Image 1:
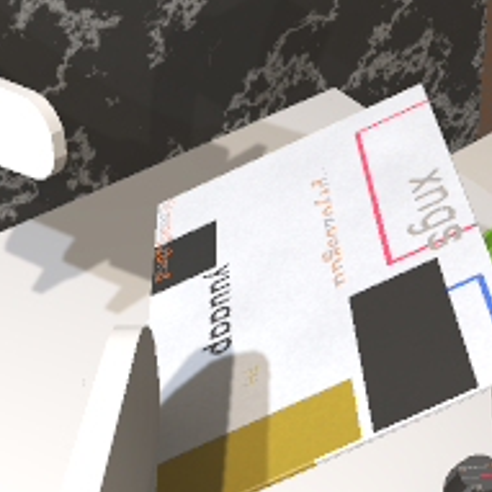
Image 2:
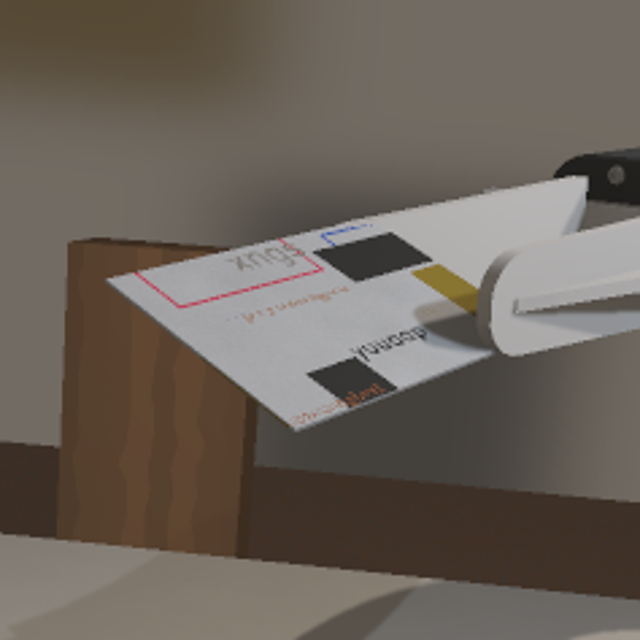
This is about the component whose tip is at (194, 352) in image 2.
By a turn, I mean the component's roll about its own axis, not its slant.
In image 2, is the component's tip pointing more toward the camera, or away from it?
toward

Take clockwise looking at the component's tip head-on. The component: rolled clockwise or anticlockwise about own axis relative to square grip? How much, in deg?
23° clockwise

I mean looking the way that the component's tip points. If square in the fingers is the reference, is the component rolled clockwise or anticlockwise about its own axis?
anticlockwise

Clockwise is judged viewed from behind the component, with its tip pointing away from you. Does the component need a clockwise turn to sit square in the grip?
yes
